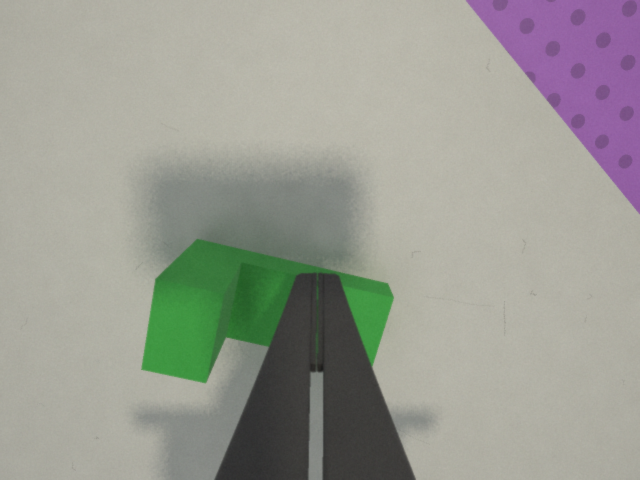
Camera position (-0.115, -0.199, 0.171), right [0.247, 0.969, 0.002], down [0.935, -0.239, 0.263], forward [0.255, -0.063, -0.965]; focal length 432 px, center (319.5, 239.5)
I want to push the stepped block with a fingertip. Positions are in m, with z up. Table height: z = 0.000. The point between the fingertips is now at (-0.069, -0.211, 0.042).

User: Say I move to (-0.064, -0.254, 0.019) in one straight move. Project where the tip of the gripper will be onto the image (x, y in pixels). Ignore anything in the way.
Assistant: (210, 294)

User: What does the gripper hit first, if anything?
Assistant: The stepped block

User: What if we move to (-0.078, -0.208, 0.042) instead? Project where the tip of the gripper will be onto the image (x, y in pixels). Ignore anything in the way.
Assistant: (319, 248)

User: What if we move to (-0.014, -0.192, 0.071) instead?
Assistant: (432, 474)
